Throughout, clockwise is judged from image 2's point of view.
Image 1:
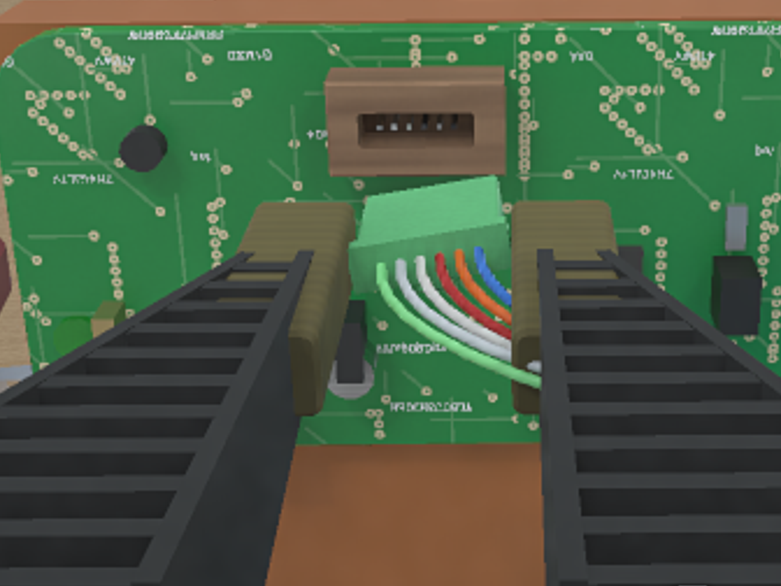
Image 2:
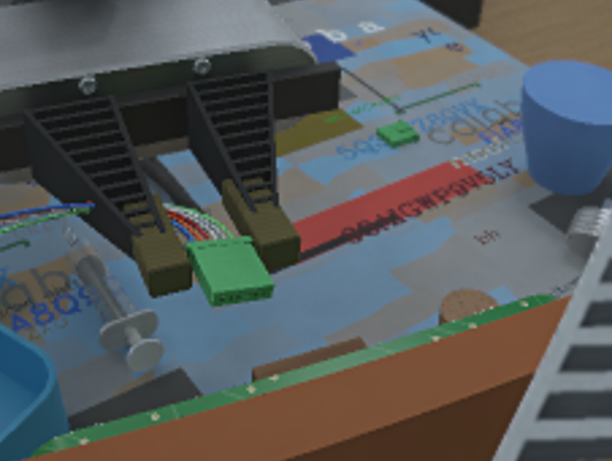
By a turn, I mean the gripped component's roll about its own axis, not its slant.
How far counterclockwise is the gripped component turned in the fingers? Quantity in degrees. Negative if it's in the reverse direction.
-9.3
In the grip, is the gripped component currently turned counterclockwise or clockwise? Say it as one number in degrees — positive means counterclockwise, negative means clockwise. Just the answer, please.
-9.3
